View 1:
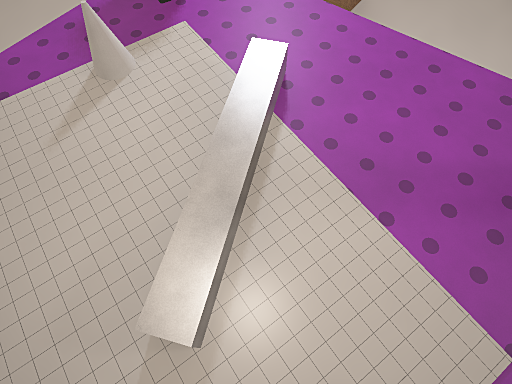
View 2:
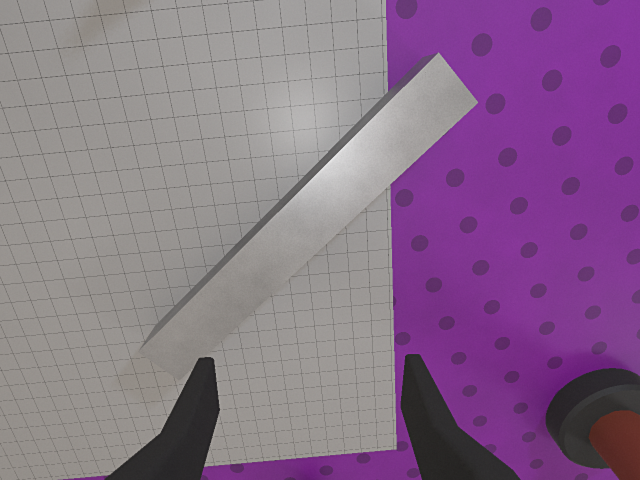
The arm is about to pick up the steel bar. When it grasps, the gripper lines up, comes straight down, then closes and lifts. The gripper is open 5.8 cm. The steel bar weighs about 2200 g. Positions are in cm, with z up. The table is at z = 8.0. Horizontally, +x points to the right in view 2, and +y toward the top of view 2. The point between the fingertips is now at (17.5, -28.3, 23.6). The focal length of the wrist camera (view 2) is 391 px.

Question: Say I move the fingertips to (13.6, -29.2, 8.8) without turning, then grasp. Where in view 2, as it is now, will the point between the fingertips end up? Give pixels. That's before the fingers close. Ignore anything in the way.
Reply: (251, 242)

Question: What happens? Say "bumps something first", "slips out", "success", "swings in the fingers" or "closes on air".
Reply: bumps something first

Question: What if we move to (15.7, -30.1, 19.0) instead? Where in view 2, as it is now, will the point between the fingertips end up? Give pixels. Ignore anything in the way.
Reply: (269, 345)

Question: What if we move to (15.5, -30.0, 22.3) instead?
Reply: (255, 398)
